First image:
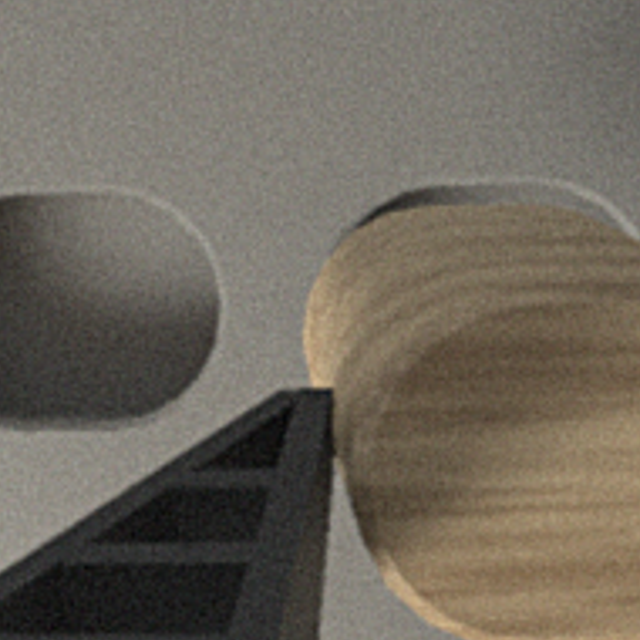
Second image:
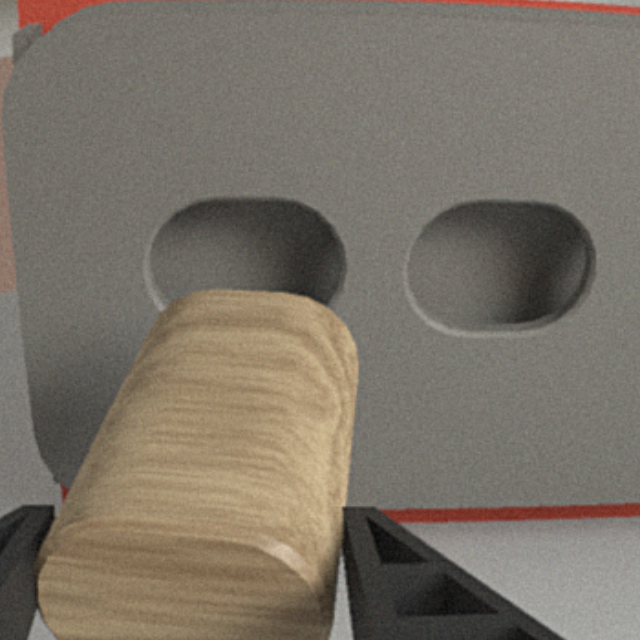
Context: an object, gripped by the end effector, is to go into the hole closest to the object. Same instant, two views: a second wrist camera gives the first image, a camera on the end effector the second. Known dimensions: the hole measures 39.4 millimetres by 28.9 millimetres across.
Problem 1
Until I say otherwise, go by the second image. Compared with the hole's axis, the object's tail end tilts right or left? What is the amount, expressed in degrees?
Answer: left, 7°
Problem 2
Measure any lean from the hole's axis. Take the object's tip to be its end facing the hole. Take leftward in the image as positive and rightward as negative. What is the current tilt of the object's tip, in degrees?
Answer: -7°
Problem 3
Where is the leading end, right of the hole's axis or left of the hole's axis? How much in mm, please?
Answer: right, 2 mm
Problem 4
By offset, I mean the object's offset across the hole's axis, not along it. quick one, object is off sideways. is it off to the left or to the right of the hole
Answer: to the right
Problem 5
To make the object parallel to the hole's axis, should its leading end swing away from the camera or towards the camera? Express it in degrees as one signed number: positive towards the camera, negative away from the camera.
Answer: 0
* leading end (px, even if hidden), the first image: (480, 330)
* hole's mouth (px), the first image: (488, 302)
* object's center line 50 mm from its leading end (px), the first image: (571, 425)
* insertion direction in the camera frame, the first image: [-0.01, -0.18, 0.98]
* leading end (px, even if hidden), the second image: (251, 358)
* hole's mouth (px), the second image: (245, 269)
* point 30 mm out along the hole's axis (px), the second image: (242, 333)
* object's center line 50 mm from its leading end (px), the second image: (201, 532)
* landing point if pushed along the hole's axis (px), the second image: (253, 278)
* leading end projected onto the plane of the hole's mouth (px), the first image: (475, 285)
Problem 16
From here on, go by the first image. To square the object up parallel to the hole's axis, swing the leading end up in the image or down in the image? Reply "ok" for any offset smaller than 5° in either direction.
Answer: ok
